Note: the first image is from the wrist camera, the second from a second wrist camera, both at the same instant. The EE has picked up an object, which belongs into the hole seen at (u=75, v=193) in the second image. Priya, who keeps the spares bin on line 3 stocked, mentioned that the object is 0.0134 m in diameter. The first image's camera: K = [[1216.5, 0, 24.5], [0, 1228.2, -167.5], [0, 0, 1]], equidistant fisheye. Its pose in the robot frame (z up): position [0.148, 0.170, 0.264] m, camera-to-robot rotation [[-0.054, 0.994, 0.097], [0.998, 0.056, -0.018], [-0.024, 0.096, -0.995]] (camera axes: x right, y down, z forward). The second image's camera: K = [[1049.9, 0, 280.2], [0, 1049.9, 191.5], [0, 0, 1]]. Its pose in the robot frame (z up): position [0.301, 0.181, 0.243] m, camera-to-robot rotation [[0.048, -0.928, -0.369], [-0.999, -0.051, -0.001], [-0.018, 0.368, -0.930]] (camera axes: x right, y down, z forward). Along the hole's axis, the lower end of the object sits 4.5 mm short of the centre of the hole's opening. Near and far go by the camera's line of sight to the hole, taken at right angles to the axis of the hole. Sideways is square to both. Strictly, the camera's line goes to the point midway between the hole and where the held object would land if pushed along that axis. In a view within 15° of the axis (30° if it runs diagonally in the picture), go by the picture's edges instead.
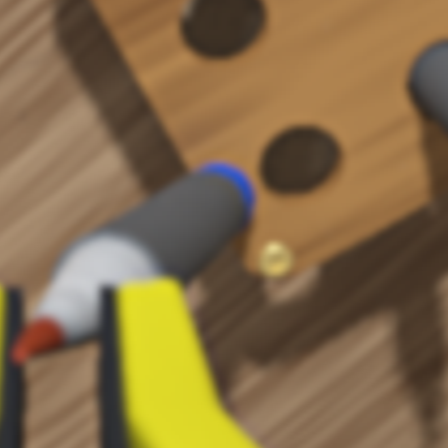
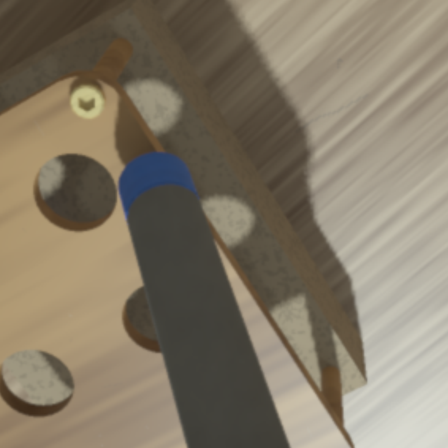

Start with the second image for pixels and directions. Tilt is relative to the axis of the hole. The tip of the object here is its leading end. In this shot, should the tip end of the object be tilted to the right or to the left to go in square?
It should be tilted to the right.
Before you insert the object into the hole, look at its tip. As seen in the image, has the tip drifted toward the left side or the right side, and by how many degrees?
The left side, 22 degrees
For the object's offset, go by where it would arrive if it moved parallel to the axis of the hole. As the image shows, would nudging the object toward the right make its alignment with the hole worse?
Yes
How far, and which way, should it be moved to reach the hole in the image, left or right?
12.0 mm left
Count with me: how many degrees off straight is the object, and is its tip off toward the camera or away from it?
6 degrees, toward the camera.
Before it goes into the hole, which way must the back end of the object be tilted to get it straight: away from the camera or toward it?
The back end must be tilted 6° toward the camera.
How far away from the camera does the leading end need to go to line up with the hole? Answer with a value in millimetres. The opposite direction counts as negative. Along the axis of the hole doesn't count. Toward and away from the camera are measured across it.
10.9
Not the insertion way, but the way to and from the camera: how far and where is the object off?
10.9 mm too close to the camera
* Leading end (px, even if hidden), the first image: (218,200)
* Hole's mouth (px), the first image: (301,165)
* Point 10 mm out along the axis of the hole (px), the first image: (312,186)
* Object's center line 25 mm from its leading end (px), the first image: (193,220)
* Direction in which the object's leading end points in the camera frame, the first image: [0.31, 0.16, 0.94]
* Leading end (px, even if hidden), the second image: (153,179)
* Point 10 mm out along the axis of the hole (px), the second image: (64,213)
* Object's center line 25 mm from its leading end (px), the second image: (180,265)
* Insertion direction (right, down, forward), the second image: [0.02, -0.37, 0.93]
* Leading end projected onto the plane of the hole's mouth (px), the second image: (156,171)
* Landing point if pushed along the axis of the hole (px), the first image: (215,191)
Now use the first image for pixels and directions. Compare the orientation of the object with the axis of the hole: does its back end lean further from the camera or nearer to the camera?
Nearer
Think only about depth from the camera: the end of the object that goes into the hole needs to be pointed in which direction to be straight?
Toward the camera
